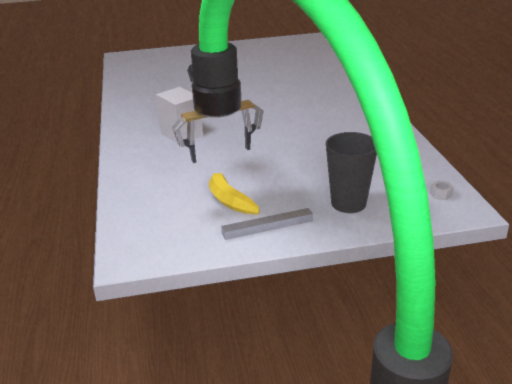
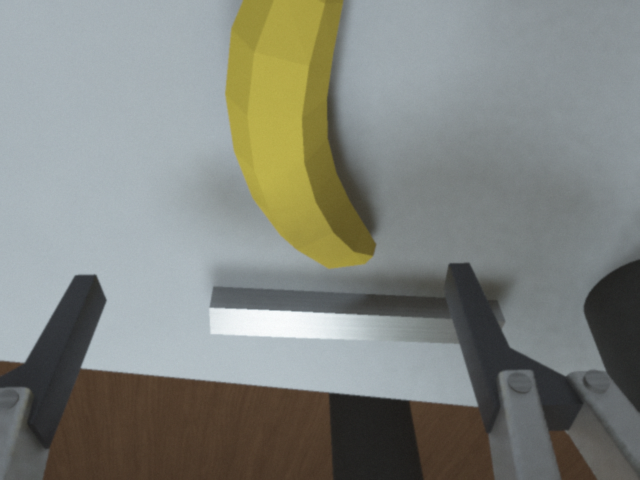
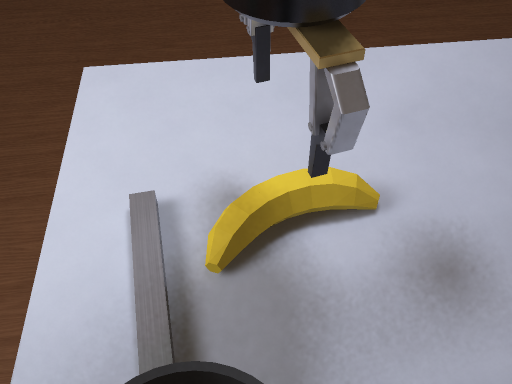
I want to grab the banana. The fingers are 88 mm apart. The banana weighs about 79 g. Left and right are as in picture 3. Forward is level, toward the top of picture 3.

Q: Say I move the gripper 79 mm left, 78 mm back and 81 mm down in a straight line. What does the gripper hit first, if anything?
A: The solid steel bar
